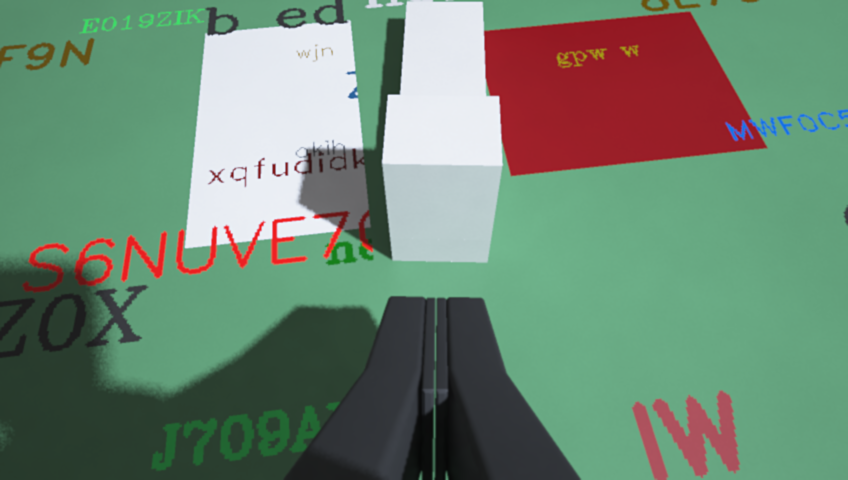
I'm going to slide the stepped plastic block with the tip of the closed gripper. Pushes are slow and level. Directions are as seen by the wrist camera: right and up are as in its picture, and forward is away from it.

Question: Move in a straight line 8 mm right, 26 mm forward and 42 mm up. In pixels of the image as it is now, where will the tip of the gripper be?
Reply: (462, 169)

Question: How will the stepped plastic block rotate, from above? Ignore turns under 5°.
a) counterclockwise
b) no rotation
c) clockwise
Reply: b
